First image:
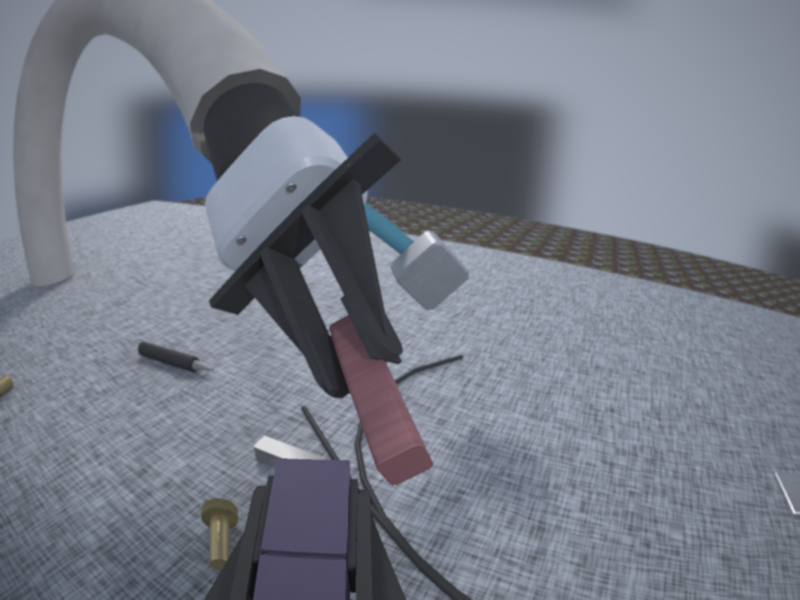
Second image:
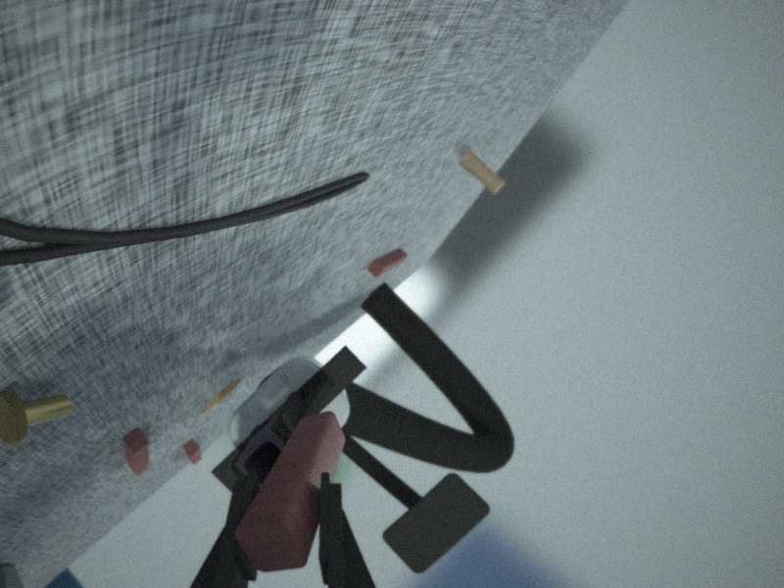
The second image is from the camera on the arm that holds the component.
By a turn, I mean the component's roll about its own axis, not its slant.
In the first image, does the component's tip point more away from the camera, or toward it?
toward

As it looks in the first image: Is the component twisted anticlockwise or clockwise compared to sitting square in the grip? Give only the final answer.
clockwise

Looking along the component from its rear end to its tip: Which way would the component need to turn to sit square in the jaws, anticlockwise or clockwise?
clockwise

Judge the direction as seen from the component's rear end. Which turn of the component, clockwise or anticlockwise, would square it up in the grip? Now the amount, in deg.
21° clockwise
